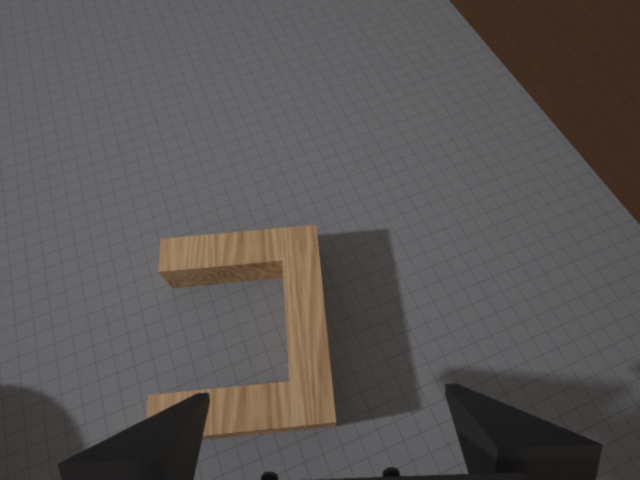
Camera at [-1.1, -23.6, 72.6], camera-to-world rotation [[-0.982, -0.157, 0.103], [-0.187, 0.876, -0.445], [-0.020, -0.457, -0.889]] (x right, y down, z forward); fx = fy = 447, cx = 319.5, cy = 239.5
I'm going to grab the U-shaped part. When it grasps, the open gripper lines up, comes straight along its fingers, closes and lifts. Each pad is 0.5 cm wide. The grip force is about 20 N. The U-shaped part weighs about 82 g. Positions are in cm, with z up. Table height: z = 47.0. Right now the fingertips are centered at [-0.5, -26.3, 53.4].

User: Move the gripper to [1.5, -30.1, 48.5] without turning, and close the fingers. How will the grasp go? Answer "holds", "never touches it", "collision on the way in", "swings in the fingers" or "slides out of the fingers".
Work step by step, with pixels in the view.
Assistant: Open fingertips: [216, 332] and [392, 325]
Their height above the table: 1.5 cm
Way in: clear.
The fingers overlap it by 1.7 cm from their tips.
Width at the pads: 2.1 cm
Once gripped, the pads press on it head-on.
Weight: about 82 g
Center of mass: [260, 326]
The pads can hold that.
Answer: holds

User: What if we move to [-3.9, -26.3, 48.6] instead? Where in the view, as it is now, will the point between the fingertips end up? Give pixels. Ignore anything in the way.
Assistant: [395, 420]

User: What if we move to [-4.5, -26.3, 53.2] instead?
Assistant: [425, 412]

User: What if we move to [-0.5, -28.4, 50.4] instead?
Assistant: [335, 357]

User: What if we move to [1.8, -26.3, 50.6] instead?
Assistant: [281, 392]
